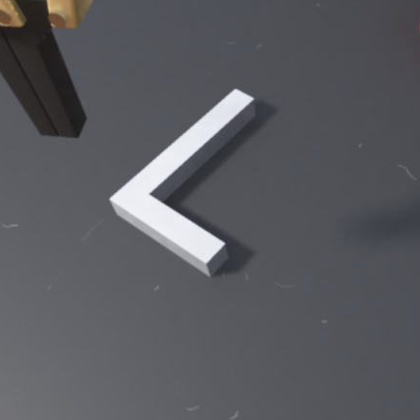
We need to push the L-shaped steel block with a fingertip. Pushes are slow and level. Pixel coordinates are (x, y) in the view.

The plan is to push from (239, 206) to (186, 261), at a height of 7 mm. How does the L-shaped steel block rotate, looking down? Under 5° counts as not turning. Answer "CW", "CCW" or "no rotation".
CW
